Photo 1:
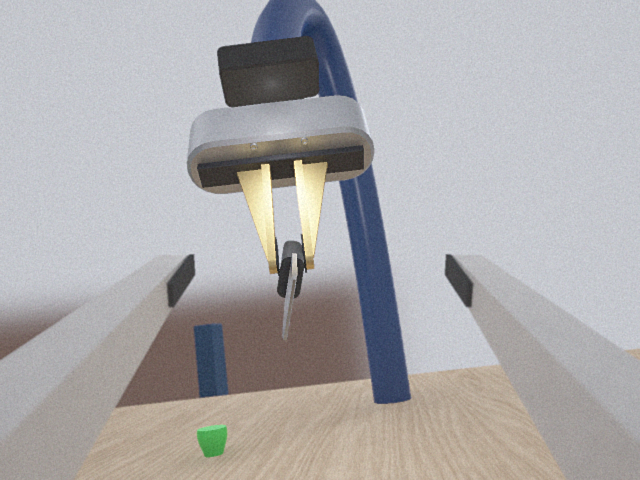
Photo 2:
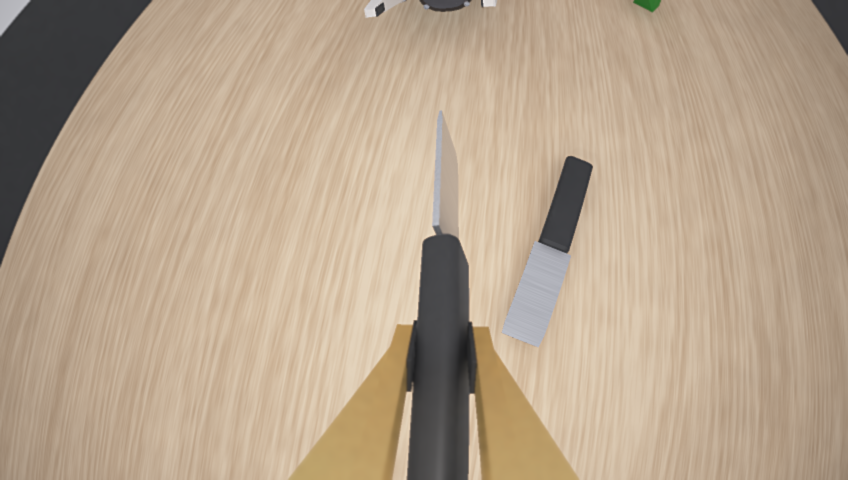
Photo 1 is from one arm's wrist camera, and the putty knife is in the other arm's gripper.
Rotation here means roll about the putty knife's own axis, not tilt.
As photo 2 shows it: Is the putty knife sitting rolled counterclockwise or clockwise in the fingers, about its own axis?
Counterclockwise

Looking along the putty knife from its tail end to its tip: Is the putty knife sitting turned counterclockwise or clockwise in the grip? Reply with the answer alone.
Counterclockwise
